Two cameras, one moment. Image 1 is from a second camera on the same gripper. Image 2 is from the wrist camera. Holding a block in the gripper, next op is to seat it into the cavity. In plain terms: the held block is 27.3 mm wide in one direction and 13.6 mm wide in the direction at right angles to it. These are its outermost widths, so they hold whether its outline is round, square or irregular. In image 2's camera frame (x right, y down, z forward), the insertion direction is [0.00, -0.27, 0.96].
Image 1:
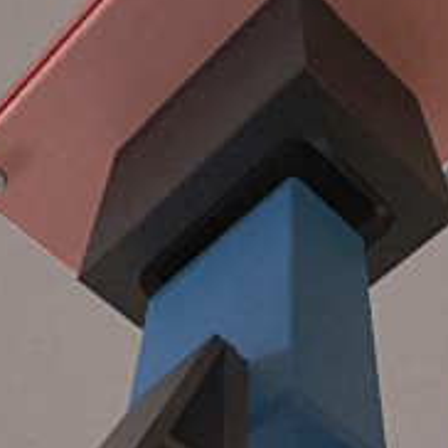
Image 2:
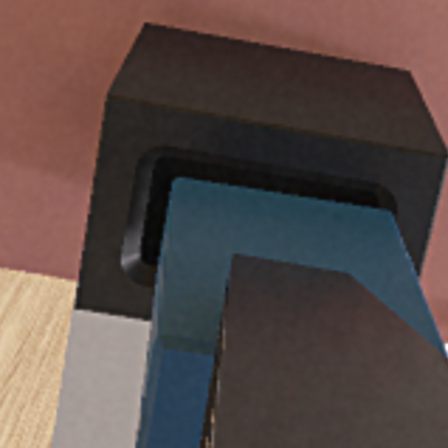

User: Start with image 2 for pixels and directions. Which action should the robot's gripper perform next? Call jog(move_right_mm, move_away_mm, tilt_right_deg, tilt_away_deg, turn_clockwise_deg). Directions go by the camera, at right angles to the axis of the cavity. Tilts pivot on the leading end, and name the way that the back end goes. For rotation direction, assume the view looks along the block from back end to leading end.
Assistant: jog(-2.0, -0.1, -3, 0, 0)
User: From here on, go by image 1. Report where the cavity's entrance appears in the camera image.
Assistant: (263, 250)
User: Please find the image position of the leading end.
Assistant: (254, 268)
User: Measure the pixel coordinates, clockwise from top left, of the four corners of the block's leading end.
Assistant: (156, 297), (292, 179), (356, 238), (219, 346)
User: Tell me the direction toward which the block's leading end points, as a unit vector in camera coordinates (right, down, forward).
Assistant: [0.04, -0.59, 0.81]
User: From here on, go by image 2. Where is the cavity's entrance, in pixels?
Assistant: (258, 235)
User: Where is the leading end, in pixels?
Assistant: (274, 242)
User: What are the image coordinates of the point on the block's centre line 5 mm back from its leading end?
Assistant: (276, 258)
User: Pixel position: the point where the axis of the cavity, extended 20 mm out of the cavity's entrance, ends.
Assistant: (255, 307)
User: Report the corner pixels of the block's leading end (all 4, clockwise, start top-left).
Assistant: (179, 181), (384, 214), (365, 300), (164, 270)
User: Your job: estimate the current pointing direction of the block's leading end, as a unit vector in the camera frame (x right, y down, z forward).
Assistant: [-0.05, -0.27, 0.96]
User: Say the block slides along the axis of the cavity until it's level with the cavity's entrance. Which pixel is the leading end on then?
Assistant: (274, 236)
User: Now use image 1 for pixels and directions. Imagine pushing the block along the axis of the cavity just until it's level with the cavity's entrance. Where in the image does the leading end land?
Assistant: (254, 260)
